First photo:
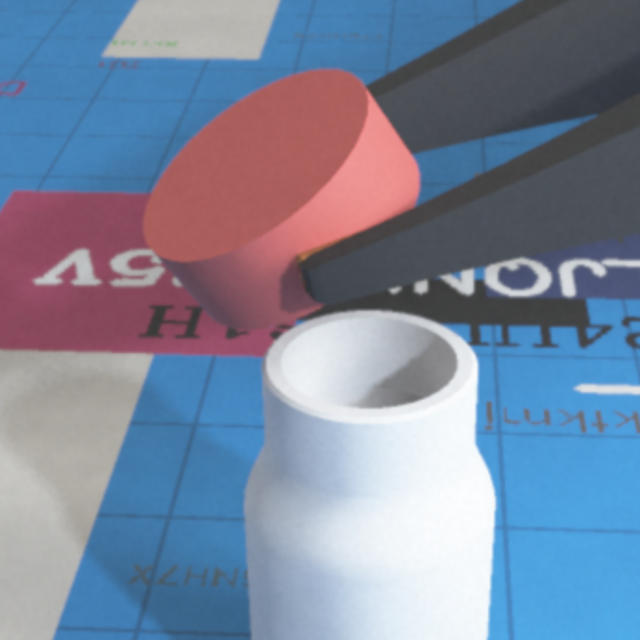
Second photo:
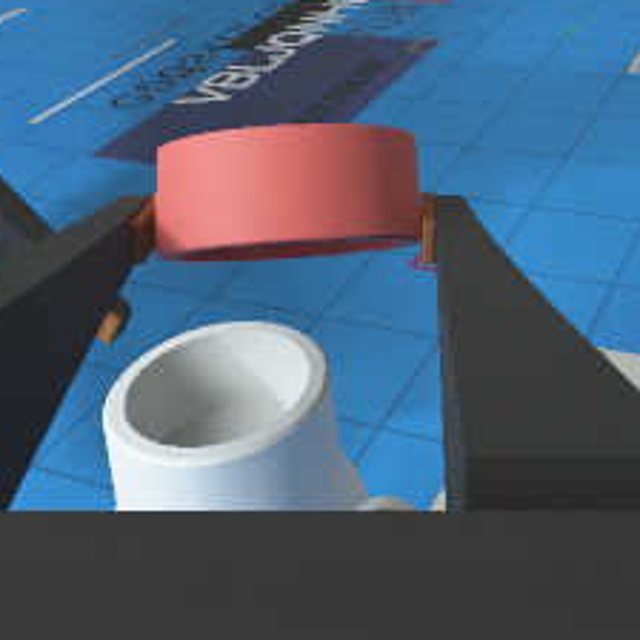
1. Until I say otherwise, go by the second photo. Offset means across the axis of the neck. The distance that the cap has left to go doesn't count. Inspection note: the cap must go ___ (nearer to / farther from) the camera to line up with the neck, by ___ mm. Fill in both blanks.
Nearer to, 3 mm
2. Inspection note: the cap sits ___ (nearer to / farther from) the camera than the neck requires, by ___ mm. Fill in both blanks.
Farther from, 3 mm
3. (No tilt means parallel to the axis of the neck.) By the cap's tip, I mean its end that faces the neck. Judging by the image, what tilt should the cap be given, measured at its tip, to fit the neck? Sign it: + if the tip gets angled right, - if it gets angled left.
7.3°
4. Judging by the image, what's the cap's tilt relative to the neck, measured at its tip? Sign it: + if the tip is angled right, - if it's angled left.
-7.3°
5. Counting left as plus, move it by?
13 mm
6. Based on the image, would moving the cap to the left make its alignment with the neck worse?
No
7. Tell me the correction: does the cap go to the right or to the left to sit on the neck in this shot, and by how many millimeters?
To the left, 13 millimeters
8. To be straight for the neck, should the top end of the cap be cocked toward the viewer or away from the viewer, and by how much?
Toward the viewer, 31.7°
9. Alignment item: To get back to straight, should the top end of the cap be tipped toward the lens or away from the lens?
The top end should be tipped 31.7° toward the lens.
